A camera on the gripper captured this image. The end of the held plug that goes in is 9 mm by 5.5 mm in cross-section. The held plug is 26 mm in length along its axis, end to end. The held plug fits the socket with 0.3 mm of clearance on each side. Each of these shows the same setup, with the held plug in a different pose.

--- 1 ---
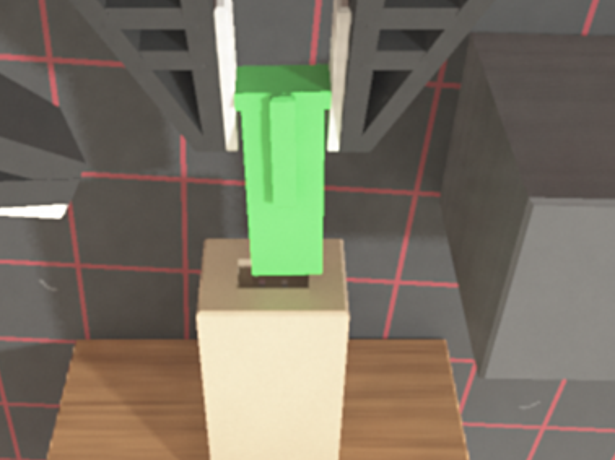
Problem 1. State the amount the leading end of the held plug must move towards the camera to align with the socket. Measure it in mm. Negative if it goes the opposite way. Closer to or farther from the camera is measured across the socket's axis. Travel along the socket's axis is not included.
0
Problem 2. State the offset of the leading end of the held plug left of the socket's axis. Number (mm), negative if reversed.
-2
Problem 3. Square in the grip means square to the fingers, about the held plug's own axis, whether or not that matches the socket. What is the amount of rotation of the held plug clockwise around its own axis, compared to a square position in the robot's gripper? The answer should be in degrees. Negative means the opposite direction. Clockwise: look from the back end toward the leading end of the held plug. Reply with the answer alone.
0
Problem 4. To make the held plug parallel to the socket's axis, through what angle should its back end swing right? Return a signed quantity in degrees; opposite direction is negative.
1
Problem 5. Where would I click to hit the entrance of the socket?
(273, 273)
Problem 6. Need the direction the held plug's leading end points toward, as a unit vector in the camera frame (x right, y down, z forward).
[0.02, 0.67, 0.74]

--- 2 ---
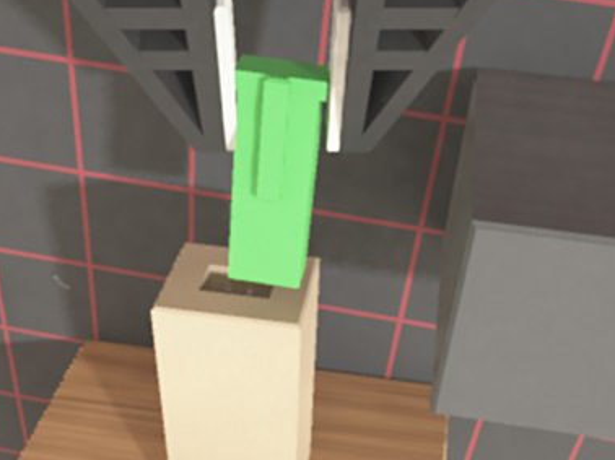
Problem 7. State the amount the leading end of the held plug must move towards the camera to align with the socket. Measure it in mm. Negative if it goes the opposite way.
-3
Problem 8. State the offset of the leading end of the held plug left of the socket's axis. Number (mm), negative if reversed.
-4
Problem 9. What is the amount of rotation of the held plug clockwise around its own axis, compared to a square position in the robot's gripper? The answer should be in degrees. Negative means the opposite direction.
9
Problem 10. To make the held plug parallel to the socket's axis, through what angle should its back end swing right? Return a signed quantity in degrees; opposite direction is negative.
-4
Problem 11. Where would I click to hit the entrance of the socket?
(238, 281)
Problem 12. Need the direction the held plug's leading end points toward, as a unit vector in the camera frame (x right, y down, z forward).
[-0.08, 0.80, 0.60]

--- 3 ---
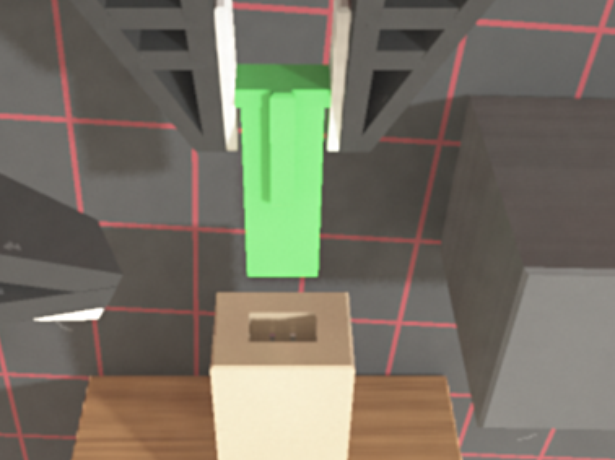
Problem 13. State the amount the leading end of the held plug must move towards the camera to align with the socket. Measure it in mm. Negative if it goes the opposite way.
0
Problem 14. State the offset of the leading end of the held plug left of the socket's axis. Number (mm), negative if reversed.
0
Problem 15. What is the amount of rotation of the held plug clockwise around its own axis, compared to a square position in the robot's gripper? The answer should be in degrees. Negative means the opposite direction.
0
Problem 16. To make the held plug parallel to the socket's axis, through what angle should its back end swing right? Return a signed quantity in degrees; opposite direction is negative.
0
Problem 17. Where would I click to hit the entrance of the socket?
(282, 327)
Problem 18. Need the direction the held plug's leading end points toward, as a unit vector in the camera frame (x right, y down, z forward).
[0.00, 0.70, 0.72]

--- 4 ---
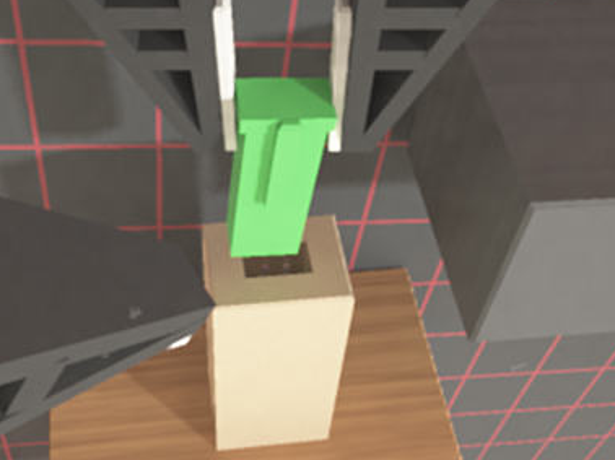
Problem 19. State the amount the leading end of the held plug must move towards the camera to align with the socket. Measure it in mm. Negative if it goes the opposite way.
0
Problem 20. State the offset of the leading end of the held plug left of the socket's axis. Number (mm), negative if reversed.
2
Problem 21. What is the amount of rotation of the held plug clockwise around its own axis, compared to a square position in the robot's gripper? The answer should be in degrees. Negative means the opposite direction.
-8
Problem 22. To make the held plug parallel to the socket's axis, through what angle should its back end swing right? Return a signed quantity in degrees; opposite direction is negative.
-5
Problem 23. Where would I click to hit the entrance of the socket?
(276, 259)
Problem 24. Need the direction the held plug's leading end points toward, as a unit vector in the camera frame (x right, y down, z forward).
[-0.12, 0.45, 0.89]

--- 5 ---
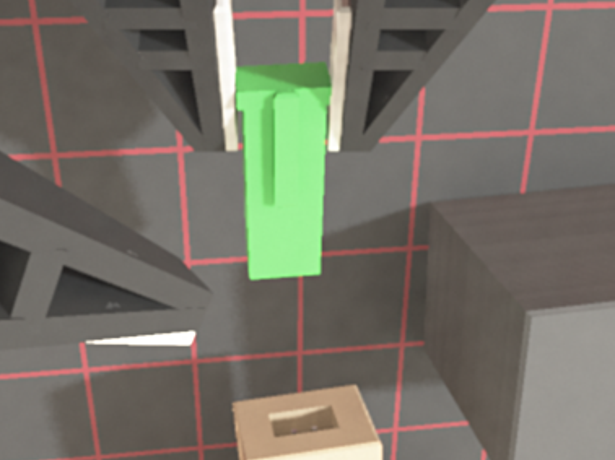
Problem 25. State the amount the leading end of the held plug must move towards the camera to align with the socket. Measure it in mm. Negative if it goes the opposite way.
0
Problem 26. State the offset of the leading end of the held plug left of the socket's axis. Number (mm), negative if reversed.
1
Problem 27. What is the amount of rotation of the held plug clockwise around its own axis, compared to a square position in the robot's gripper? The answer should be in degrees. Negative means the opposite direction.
-7
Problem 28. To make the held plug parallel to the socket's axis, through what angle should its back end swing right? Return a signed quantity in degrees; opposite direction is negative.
-4
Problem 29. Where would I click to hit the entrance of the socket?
(303, 421)
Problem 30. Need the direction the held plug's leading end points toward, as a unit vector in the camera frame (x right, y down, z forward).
[0.00, 0.70, 0.72]

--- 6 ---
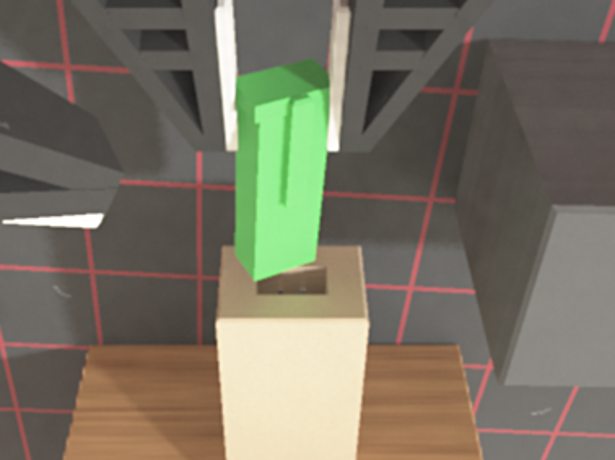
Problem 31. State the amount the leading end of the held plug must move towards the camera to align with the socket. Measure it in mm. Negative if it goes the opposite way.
1
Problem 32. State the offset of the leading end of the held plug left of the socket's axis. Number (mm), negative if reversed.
2
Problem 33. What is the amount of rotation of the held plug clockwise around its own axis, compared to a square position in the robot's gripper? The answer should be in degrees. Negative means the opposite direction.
-29
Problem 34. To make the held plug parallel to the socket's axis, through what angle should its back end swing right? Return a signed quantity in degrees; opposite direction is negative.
-3
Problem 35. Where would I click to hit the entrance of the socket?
(292, 280)
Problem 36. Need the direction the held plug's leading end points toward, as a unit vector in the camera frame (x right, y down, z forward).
[-0.05, 0.64, 0.77]

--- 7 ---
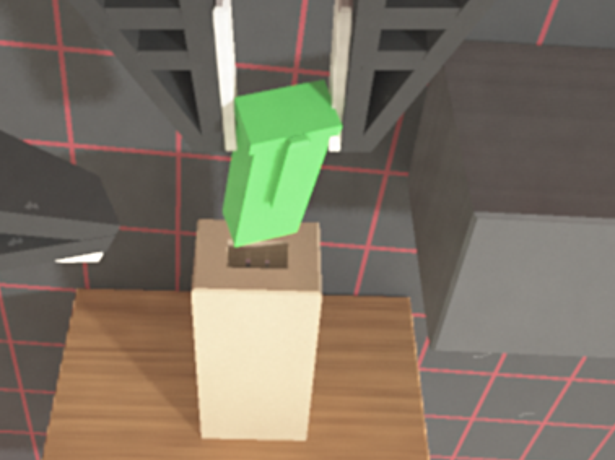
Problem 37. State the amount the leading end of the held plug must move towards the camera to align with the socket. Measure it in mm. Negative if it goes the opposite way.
-7
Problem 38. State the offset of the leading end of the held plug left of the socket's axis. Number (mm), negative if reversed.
0
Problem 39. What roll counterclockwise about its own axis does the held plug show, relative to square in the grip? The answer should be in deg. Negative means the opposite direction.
19
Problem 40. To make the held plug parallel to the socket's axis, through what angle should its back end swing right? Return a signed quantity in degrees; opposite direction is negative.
-6
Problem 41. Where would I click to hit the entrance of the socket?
(257, 254)
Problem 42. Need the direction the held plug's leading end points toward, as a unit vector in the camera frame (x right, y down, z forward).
[-0.15, 0.29, 0.94]

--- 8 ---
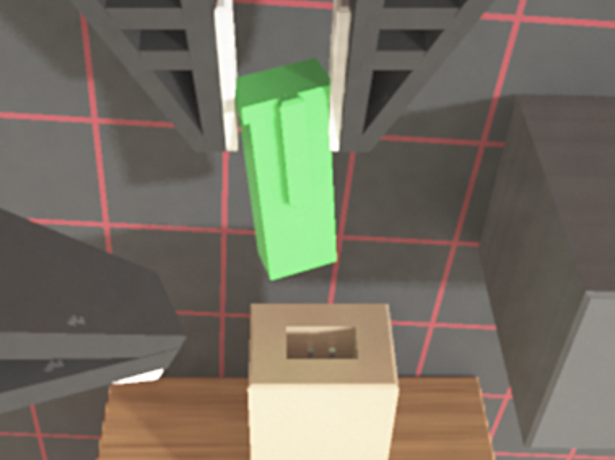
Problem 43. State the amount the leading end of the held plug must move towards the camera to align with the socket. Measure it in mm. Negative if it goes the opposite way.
7
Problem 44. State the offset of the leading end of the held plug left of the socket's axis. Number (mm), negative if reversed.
4
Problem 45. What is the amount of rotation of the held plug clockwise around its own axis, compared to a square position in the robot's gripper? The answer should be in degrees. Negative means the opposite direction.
-18
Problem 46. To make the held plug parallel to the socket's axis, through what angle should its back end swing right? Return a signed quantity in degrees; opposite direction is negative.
5
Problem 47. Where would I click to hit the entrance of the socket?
(321, 342)
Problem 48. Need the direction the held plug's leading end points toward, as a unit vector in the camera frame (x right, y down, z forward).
[0.08, 0.64, 0.77]
